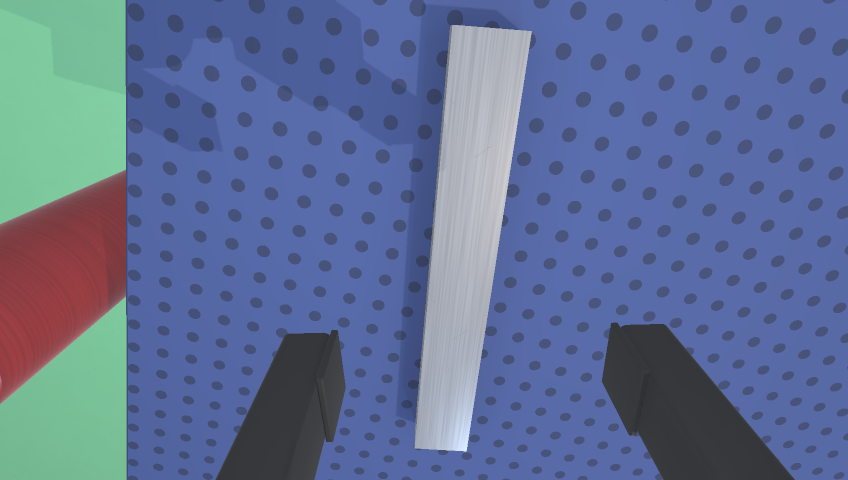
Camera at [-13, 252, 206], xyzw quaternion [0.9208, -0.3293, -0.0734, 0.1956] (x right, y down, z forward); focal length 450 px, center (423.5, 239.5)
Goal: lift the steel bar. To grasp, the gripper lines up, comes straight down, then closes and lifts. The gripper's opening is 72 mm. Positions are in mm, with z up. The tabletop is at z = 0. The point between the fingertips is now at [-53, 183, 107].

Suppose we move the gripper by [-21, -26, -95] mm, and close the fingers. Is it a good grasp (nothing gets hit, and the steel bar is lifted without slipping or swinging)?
Yes.
